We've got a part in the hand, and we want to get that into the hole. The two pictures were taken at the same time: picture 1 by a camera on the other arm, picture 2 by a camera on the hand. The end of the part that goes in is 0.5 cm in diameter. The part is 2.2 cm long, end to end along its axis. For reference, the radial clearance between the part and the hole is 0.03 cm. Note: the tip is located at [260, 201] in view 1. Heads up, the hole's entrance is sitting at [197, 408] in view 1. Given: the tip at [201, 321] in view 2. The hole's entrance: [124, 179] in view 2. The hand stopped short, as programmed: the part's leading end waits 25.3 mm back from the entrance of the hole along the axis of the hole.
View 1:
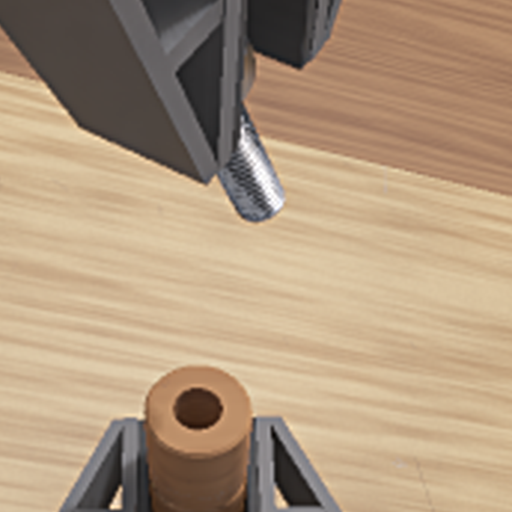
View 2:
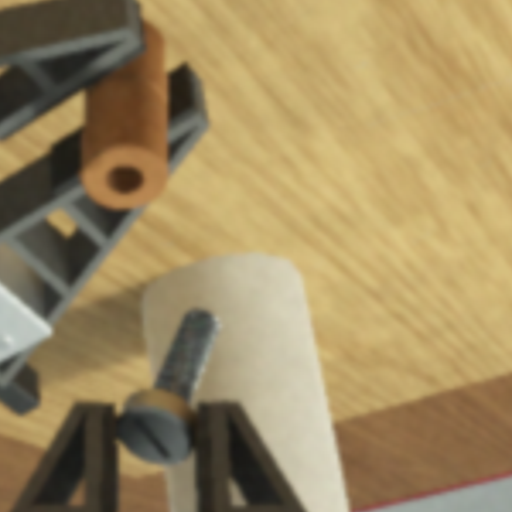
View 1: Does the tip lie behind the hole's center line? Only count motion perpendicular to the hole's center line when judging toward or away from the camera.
Yes
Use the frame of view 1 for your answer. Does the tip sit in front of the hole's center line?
No
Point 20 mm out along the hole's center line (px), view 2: [123, 287]
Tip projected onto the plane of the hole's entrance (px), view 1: [248, 348]
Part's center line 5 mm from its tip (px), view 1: [245, 173]
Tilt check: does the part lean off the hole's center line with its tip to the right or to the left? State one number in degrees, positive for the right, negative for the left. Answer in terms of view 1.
18
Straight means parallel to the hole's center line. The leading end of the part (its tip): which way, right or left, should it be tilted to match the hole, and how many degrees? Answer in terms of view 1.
Left, 18°
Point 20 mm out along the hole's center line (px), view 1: [197, 303]
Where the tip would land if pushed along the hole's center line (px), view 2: [196, 181]
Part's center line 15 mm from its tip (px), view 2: [169, 399]
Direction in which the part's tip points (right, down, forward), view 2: [0.34, -0.65, 0.68]
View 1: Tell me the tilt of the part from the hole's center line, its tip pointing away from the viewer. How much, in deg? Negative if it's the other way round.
10
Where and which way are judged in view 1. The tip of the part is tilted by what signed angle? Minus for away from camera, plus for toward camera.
-10°
